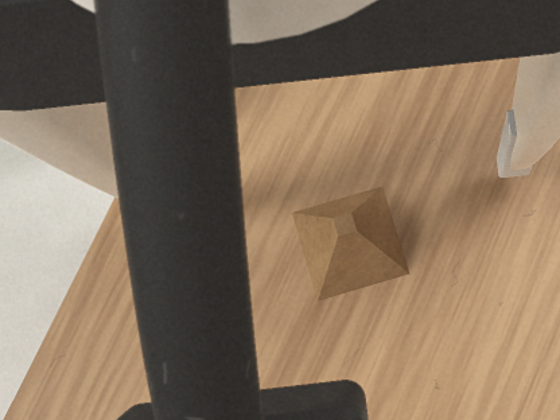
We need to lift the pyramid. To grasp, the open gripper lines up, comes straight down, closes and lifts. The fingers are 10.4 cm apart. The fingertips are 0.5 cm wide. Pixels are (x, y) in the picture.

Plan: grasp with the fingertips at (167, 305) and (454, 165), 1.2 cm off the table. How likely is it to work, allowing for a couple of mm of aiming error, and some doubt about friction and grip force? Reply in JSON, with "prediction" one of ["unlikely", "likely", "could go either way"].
{"prediction": "could go either way"}
